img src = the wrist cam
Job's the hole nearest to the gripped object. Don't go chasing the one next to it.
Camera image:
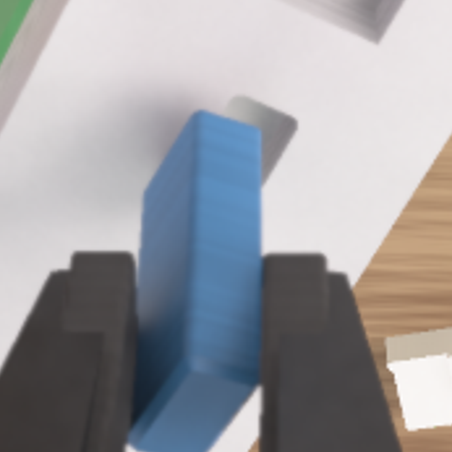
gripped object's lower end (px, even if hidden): x=201, y=157
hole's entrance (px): x=237, y=160
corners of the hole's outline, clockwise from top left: x=234, y=91, x=302, y=120, x=239, y=227, x=172, y=199
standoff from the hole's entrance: 3 mm
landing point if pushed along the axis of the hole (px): x=203, y=137
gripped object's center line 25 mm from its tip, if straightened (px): x=186, y=338
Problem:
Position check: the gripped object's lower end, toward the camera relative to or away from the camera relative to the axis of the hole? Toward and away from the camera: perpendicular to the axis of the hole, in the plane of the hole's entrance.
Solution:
toward
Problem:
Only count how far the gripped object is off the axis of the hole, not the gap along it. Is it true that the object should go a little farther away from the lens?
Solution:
Yes
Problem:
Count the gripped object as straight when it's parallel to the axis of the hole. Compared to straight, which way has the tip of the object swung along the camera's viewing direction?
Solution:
Toward the camera
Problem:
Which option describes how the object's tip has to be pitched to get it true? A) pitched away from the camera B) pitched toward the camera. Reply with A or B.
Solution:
A
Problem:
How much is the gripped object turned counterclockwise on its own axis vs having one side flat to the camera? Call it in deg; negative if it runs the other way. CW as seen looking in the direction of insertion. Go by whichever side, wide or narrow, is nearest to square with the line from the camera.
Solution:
-22
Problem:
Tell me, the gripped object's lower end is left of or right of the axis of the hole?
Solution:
left
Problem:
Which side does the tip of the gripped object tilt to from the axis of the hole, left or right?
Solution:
left
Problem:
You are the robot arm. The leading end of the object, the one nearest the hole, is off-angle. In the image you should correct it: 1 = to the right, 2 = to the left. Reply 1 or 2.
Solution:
1
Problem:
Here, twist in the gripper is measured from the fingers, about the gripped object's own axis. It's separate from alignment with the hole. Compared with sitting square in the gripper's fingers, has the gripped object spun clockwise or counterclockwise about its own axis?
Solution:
clockwise
